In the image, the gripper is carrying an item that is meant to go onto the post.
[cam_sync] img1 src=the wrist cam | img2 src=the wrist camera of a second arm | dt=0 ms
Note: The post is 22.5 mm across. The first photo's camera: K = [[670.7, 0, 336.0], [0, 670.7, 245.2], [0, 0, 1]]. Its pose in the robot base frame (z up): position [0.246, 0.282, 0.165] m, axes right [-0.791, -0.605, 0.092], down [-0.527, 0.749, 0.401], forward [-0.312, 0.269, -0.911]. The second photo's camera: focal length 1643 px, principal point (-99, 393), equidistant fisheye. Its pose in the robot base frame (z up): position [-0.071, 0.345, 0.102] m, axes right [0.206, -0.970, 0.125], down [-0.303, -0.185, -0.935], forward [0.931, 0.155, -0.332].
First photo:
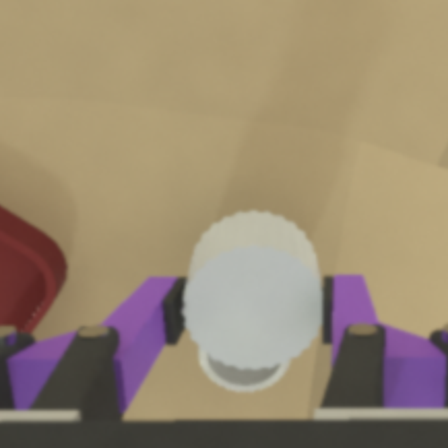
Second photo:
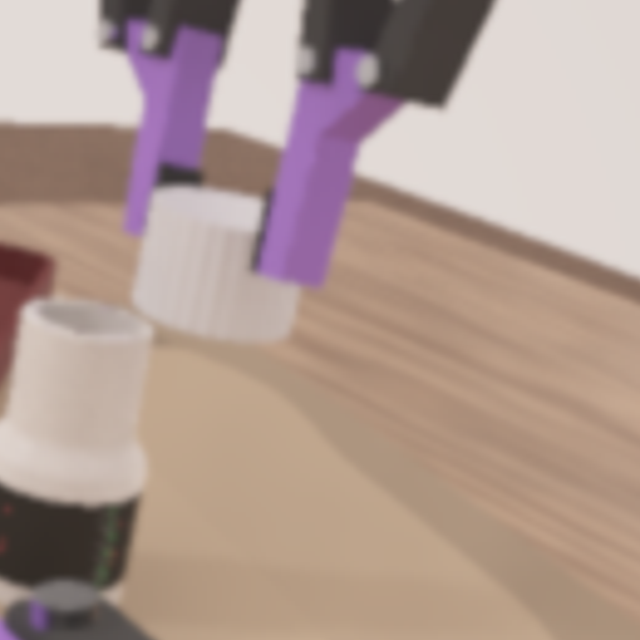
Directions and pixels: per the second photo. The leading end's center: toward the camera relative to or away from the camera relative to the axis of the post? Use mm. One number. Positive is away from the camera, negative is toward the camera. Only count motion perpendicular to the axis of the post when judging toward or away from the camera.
11.2

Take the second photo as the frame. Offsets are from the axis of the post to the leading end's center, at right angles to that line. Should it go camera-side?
Yes.
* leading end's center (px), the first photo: (254, 269)
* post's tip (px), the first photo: (245, 354)
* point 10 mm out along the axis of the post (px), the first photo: (243, 378)
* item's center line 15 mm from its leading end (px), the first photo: (254, 300)
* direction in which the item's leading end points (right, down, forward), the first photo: [-0.11, -0.39, 0.91]
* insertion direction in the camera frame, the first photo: [-0.09, -0.40, 0.91]
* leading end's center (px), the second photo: (211, 314)
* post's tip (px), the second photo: (88, 318)
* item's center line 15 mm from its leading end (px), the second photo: (228, 233)
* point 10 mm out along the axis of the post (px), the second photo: (97, 262)
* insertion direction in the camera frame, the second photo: [-0.13, 0.93, 0.33]
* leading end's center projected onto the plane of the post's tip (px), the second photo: (210, 322)
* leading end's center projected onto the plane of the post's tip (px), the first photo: (254, 266)

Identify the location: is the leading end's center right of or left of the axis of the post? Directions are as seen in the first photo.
right

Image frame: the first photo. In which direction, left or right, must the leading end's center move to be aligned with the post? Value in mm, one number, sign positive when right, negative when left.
-1.1
